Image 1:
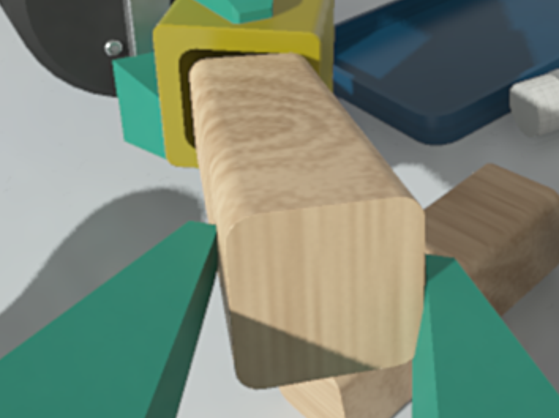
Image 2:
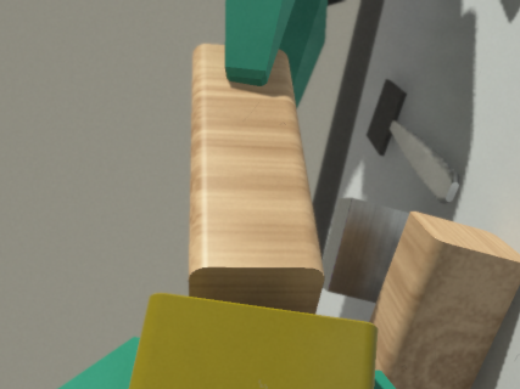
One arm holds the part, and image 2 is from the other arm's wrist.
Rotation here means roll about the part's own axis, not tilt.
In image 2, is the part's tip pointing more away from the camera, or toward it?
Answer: Toward
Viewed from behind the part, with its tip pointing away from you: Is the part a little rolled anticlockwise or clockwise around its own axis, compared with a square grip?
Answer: Anticlockwise
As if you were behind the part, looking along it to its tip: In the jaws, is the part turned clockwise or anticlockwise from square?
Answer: Anticlockwise
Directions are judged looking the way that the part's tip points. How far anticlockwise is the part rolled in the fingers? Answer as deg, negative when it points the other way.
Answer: 9
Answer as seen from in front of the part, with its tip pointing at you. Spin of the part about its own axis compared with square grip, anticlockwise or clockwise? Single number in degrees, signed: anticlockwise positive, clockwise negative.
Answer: -9
